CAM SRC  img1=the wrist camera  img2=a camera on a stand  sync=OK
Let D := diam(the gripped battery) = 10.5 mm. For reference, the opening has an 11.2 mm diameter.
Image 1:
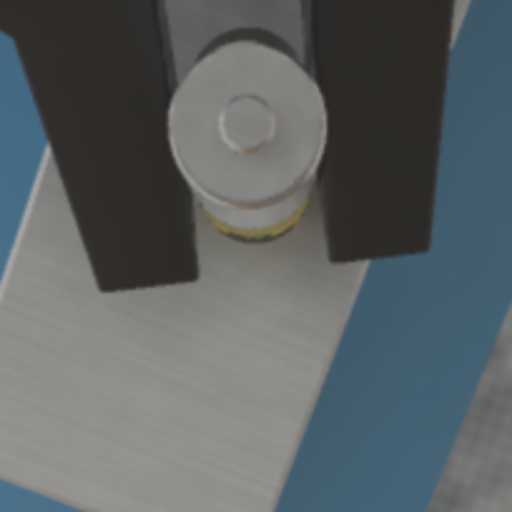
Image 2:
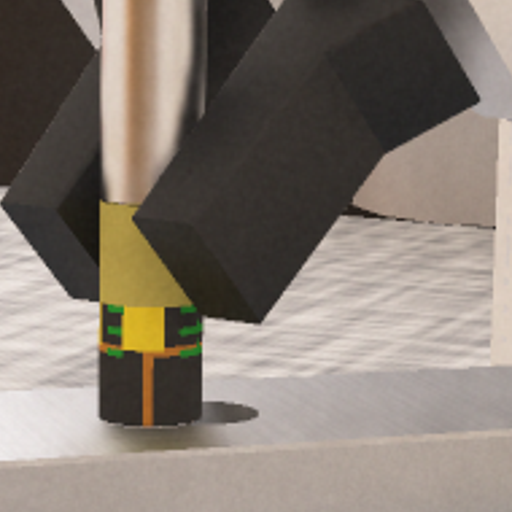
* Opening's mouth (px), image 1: [248, 93]
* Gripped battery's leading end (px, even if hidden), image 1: [254, 184]
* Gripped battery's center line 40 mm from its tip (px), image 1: [248, 132]
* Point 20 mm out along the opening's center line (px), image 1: [255, 63]
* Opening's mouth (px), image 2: [205, 412]
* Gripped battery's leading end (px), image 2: [149, 419]
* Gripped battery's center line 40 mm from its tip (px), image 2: [154, 26]
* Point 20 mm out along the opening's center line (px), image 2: [210, 221]
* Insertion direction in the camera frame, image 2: [-0.03, 0.99, 0.13]
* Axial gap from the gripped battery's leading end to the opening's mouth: 0 mm
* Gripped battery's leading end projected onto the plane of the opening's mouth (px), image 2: [149, 422]
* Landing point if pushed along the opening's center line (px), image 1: [254, 184]
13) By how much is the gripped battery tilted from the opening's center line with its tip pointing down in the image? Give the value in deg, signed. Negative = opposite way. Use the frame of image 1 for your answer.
1
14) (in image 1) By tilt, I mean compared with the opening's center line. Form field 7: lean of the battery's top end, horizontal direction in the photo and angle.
Left, 2°
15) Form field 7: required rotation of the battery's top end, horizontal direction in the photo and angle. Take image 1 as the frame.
Right, 2°
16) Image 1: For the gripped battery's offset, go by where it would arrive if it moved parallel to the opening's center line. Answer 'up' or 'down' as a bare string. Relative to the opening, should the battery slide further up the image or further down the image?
up
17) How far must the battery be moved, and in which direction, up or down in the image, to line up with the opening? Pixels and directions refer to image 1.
8 mm up
